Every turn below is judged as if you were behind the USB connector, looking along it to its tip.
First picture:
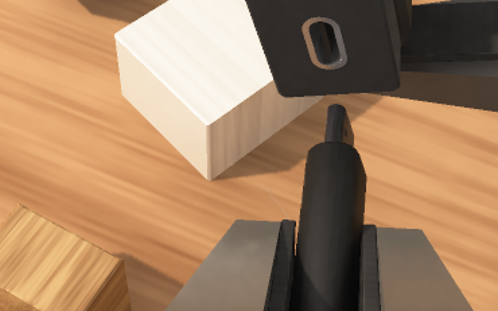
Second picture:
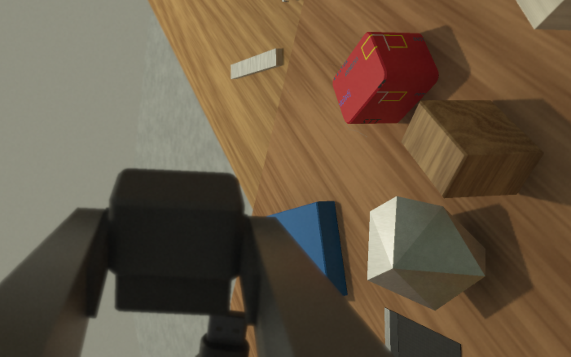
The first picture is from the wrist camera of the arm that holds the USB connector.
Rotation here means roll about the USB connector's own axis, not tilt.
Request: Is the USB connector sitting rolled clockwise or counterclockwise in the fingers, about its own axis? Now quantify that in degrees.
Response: Counterclockwise, 14°
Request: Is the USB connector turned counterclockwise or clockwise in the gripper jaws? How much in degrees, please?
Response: Counterclockwise, 14°
